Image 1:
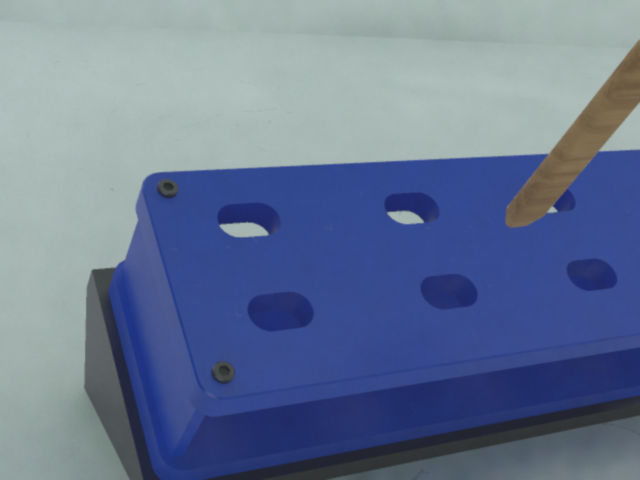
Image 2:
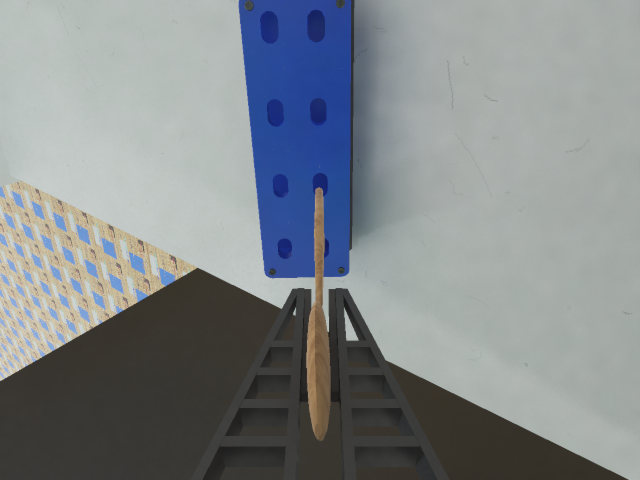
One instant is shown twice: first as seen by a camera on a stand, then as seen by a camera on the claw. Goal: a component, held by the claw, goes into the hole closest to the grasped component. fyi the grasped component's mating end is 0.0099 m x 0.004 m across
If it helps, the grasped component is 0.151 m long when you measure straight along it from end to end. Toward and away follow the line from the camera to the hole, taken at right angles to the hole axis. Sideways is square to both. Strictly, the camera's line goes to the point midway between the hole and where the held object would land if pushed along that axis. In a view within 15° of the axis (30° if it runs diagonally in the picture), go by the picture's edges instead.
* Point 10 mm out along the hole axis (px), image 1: (468, 267)
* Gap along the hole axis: 26 mm
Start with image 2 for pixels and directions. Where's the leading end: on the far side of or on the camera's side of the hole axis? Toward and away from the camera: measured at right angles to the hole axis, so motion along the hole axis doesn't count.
Camera's side
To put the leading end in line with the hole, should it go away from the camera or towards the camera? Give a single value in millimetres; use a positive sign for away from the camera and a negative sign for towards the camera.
4
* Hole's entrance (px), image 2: (320, 185)
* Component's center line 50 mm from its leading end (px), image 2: (319, 233)
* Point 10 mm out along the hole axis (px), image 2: (320, 190)
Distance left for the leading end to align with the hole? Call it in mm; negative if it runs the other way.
0
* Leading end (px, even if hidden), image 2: (319, 193)
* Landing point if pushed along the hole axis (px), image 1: (462, 288)
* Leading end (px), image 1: (516, 222)
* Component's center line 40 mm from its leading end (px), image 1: (621, 93)
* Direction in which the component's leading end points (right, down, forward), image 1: [-0.33, 0.57, 0.76]
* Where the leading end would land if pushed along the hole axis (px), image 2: (319, 178)
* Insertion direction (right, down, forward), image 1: [-0.33, 0.57, 0.76]
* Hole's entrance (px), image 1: (449, 291)
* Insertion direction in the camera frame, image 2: [0.00, -0.44, 0.90]
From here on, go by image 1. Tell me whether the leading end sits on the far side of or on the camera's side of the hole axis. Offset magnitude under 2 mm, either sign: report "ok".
Far side
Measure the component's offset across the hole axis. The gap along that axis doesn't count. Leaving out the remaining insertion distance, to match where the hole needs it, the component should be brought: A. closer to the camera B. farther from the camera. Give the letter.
A
